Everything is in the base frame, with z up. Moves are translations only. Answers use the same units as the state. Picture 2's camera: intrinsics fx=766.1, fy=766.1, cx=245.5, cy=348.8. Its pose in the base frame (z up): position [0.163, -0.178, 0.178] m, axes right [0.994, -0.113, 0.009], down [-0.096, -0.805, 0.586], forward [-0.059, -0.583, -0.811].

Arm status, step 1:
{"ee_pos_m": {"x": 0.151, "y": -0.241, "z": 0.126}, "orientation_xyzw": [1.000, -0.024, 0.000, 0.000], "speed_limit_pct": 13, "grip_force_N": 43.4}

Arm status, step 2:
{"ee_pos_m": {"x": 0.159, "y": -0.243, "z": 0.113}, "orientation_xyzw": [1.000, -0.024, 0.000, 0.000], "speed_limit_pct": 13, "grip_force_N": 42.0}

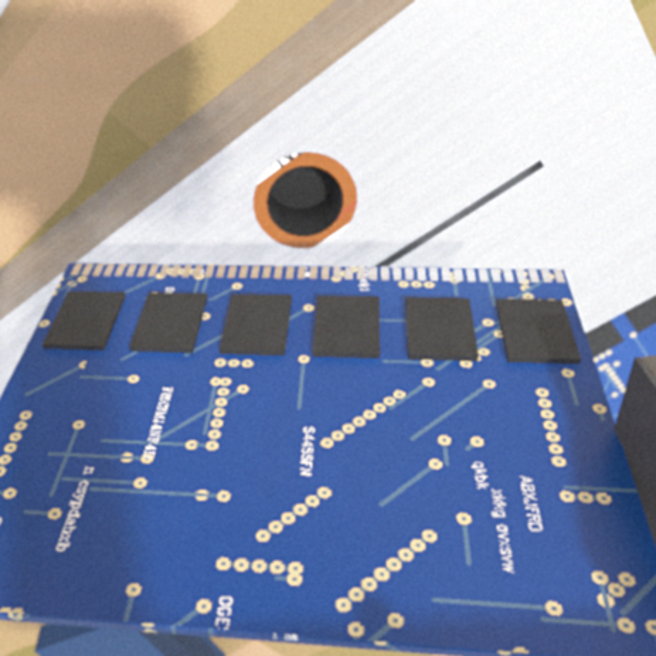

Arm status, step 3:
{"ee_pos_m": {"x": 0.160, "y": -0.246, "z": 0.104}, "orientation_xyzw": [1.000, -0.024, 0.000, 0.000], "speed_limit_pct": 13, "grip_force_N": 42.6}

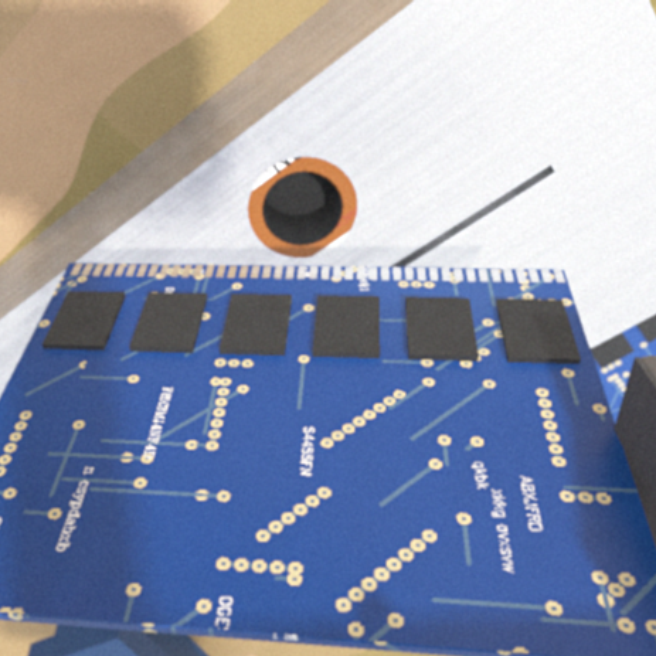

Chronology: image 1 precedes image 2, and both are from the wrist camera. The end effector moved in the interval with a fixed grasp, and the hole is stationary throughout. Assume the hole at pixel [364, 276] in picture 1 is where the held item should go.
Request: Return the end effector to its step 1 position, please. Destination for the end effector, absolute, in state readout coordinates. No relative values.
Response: {"x": 0.151, "y": -0.241, "z": 0.126}

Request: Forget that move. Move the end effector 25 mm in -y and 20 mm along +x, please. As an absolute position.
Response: {"x": 0.180, "y": -0.271, "z": 0.104}

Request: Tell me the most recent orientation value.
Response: [1.000, -0.024, 0.000, 0.000]
